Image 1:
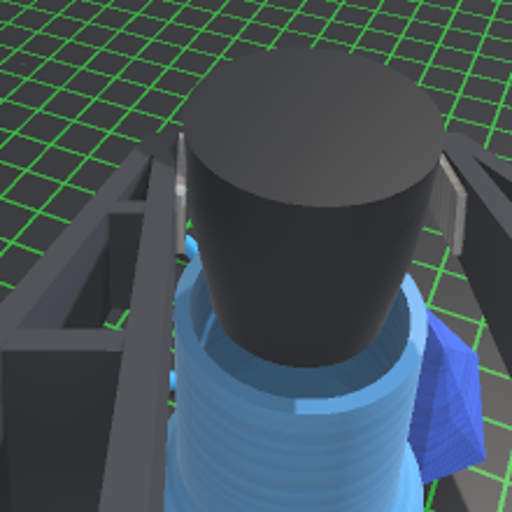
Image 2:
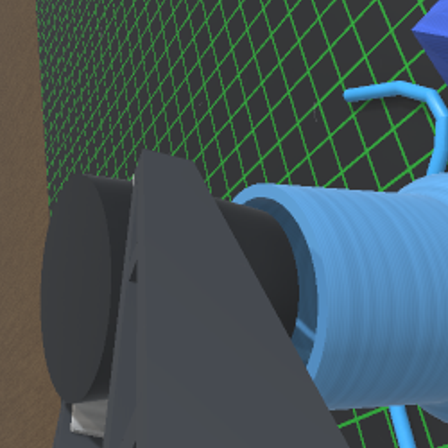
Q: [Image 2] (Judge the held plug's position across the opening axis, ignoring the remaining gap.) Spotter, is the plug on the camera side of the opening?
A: No

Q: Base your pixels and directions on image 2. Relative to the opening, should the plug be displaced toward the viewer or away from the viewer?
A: Toward the viewer

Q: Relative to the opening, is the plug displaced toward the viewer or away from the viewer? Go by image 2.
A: Away from the viewer

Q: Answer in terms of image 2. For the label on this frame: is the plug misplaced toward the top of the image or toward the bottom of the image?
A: Top

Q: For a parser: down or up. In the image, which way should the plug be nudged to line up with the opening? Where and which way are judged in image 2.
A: down
